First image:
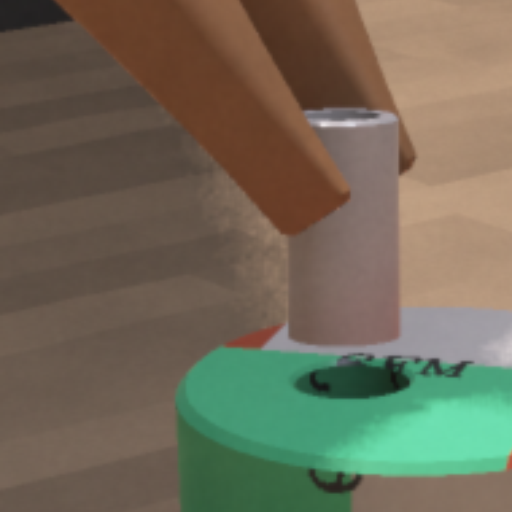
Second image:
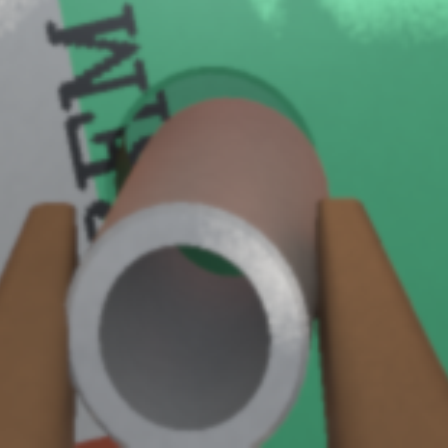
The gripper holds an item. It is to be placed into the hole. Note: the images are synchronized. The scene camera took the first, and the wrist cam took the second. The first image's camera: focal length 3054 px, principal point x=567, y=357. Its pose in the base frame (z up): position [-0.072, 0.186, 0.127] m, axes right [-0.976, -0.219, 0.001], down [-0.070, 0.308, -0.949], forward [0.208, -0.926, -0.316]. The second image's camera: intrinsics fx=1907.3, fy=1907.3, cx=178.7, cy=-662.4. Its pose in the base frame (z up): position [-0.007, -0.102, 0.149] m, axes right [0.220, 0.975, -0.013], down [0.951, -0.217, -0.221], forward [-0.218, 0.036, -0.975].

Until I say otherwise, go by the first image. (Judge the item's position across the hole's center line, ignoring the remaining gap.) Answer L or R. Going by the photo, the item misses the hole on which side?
L

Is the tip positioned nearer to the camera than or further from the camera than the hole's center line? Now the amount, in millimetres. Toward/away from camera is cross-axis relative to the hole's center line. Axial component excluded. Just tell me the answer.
1 mm nearer

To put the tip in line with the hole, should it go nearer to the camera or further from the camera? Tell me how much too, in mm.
1 mm further

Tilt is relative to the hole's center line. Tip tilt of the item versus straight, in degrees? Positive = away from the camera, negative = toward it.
-6.8°

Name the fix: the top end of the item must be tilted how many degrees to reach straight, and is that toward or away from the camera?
6.8 degrees toward the camera
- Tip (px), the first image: x=344, y=335
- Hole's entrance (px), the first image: x=352, y=378
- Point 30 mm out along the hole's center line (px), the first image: x=345, y=102
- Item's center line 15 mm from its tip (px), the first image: x=342, y=194
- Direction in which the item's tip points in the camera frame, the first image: [0.00, 0.98, 0.20]
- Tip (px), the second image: x=230, y=202
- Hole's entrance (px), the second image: x=213, y=180
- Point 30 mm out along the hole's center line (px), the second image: x=216, y=316
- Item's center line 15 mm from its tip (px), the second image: x=203, y=282
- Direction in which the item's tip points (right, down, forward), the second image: [0.12, 0.17, 0.98]
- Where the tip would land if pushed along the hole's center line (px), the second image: x=229, y=184
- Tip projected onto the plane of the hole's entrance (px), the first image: x=345, y=380

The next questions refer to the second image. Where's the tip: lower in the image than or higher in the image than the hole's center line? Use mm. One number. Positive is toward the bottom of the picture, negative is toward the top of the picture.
0

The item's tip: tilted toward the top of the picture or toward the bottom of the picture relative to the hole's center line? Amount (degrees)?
2.9° up

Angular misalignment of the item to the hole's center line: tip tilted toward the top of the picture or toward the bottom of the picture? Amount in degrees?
2.9° up
